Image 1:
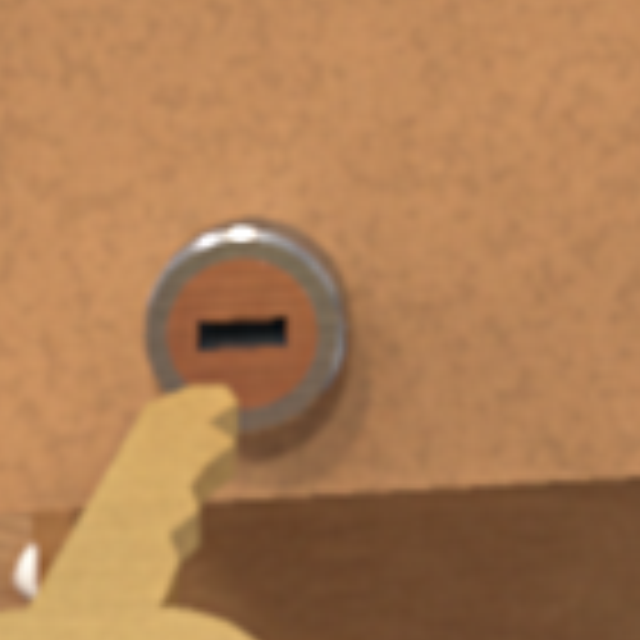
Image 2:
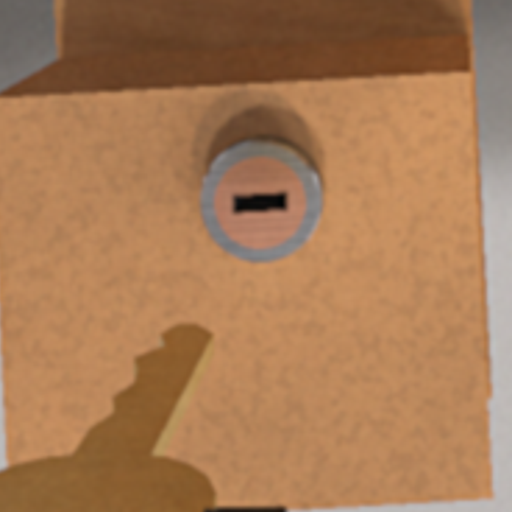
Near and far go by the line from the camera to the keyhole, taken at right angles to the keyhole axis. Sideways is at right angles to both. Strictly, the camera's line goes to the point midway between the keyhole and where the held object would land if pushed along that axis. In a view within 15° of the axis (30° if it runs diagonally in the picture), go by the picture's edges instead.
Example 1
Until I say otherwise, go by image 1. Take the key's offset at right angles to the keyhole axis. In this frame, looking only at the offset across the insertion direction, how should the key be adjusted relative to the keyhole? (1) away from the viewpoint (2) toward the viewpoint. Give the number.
1
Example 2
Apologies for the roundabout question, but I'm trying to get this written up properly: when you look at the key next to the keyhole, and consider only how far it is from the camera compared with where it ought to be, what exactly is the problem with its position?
It's too close to the camera
